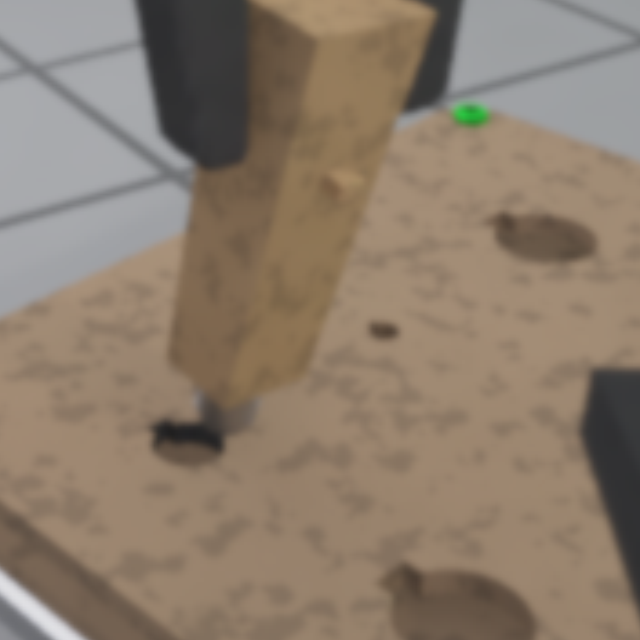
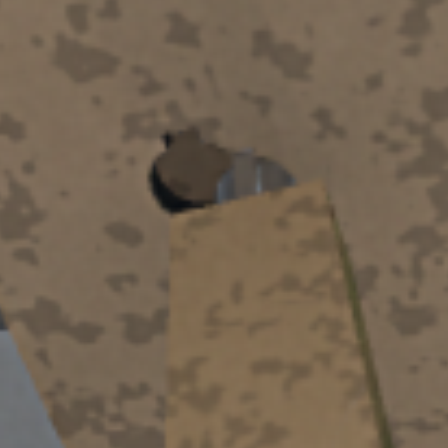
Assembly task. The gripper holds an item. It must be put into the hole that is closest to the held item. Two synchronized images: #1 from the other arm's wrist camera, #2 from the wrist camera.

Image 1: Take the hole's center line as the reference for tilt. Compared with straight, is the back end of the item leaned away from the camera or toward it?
Toward the camera
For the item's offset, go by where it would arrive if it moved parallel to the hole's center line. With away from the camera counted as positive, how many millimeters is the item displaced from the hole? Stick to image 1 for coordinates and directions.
3 mm
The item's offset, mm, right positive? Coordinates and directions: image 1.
4 mm
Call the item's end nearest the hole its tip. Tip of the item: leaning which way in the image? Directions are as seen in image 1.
Left
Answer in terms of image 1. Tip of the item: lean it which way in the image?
Right
